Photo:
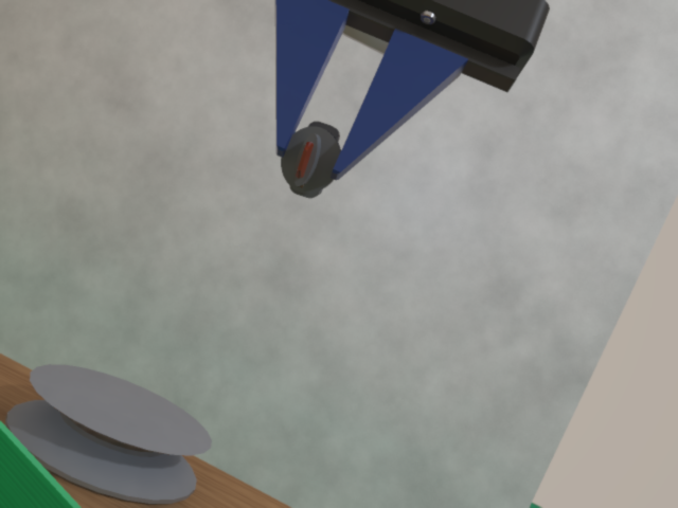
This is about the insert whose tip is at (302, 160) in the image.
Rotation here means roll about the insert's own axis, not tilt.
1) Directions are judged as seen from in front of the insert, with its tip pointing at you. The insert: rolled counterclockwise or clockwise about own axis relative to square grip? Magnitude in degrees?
Counterclockwise, 4°
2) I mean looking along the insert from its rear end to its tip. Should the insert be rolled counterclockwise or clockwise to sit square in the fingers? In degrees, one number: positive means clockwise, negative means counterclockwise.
-4
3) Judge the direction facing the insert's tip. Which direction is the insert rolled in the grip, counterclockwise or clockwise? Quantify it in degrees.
Counterclockwise, 4°
